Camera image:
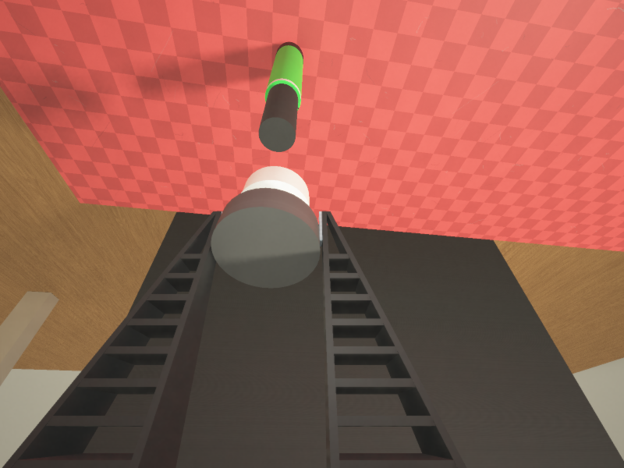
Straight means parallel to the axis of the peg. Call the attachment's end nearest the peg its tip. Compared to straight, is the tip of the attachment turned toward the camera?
No
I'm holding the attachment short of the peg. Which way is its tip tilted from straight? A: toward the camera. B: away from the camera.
B
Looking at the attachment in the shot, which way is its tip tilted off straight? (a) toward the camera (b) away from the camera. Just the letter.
b
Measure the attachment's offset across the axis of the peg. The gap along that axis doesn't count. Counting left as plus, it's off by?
-4 mm
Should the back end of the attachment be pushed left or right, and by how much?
Right, 2°
